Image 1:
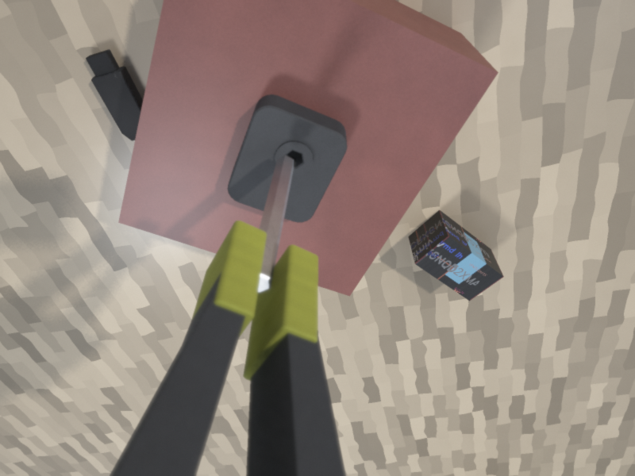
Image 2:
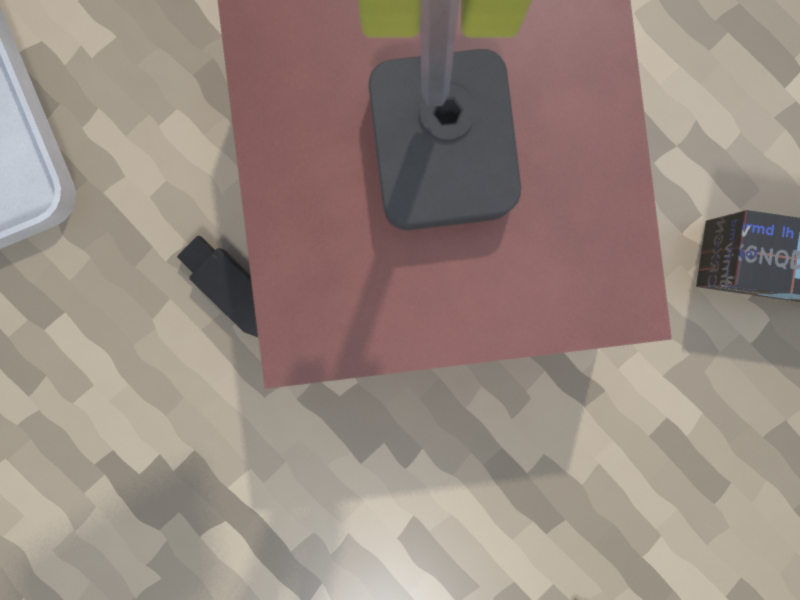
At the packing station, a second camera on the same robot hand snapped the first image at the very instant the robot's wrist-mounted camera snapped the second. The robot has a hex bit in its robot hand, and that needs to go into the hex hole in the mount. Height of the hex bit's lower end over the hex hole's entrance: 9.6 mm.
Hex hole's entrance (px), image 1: (294, 159)
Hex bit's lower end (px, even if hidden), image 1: (285, 163)
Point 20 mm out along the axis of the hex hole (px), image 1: (291, 183)
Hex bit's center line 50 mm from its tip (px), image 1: (269, 234)
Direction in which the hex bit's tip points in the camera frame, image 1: [0.05, -0.60, 0.80]
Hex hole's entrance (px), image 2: (447, 111)
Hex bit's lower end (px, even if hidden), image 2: (435, 94)
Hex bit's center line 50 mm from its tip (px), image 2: (439, 5)
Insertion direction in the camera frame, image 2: [0.00, 0.00, 1.00]
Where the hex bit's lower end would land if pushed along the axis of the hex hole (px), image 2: (433, 106)
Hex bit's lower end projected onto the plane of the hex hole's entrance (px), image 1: (287, 152)
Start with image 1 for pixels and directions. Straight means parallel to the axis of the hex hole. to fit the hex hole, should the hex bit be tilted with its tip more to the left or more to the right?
left
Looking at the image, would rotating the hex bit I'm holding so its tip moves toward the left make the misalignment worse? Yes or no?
No
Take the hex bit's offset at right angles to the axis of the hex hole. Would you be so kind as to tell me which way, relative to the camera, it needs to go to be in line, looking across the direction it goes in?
Away from the camera
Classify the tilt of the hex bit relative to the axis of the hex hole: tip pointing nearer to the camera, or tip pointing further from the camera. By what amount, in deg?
Further, 1°
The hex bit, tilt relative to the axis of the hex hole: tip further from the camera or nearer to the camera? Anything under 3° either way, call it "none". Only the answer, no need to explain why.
none
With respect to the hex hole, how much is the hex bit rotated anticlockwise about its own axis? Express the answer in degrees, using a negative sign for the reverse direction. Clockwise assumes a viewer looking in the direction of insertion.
-7
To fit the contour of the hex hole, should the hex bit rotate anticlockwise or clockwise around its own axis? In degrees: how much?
Anticlockwise, 7°
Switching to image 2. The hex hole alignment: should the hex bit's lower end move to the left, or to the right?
Right
